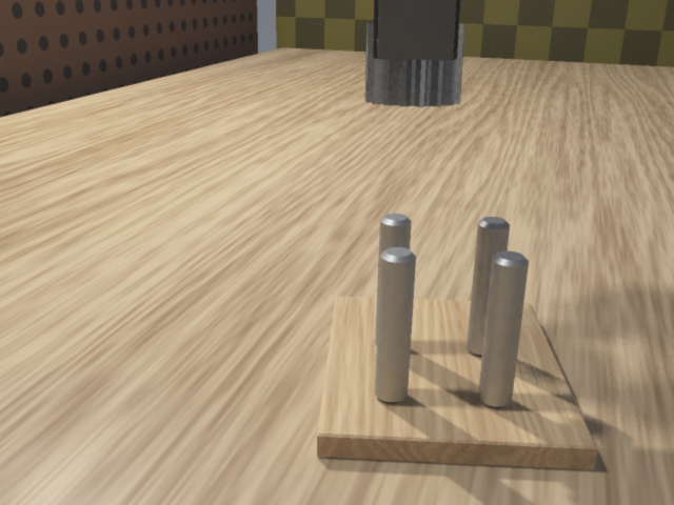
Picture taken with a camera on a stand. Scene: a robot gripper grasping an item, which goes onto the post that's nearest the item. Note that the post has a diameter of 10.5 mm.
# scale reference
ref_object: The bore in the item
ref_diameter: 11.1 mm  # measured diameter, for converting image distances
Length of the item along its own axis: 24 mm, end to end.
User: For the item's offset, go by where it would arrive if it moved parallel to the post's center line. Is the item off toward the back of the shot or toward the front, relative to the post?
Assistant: Toward the back
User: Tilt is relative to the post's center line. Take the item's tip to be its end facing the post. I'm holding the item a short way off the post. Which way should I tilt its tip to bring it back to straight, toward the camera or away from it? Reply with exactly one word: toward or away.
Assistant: away
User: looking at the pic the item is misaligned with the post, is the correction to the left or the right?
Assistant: to the left
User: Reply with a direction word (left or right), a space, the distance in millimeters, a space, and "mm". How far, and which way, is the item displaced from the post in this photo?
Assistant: right 3.4 mm
